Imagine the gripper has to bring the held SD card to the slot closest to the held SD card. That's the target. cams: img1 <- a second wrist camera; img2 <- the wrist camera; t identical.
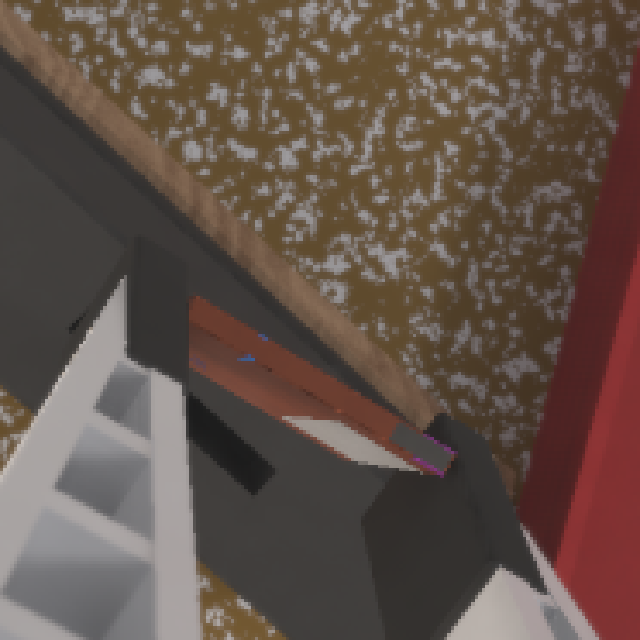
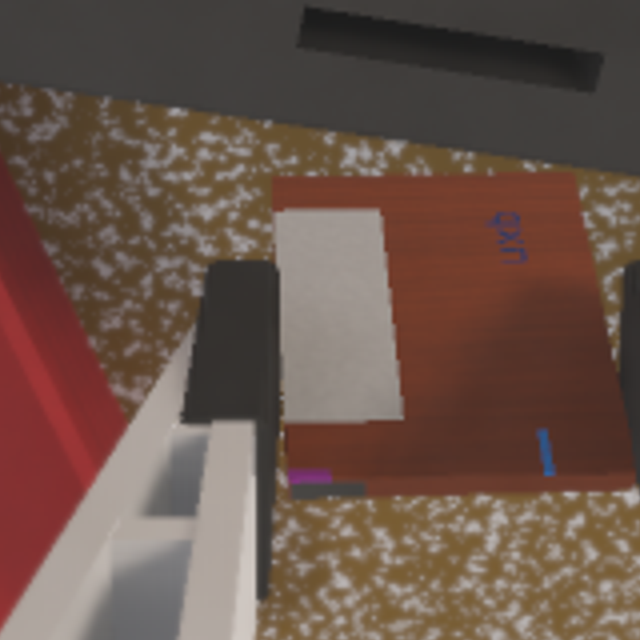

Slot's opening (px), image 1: (173, 401)
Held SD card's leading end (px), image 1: (242, 386)
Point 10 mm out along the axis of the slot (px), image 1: (172, 423)
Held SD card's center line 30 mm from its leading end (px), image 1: (315, 386)
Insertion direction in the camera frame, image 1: [0.01, -0.21, 0.98]
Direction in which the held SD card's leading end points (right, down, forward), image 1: [-0.15, 0.00, 0.99]
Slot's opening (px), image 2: (452, 50)
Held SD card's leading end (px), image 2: (422, 182)
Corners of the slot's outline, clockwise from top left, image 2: (304, 6), (605, 53), (594, 94), (296, 47)
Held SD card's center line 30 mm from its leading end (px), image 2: (460, 465)
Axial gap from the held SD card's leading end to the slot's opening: 11 mm
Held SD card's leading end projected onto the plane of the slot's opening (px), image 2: (406, 127)
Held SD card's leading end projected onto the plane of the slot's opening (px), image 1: (239, 363)
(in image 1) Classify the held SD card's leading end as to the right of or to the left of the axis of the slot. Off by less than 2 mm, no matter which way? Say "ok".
Right
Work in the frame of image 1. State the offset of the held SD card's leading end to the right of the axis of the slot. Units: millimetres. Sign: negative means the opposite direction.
+7
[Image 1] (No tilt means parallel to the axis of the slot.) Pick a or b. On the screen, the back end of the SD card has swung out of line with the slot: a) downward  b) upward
b
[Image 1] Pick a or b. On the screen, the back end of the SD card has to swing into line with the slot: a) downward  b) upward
a
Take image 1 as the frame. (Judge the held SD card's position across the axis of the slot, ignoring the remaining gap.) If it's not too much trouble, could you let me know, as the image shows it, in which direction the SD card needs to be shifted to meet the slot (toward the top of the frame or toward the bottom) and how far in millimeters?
Toward the bottom of the frame, 4 mm
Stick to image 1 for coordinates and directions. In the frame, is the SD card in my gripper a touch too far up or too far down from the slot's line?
up
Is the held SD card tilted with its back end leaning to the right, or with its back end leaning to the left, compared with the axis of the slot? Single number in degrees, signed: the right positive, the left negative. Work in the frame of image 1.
+9
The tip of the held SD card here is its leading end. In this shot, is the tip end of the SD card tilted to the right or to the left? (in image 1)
It's tilted to the left.
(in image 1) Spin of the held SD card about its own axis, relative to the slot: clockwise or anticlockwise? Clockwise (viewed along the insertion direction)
Anticlockwise
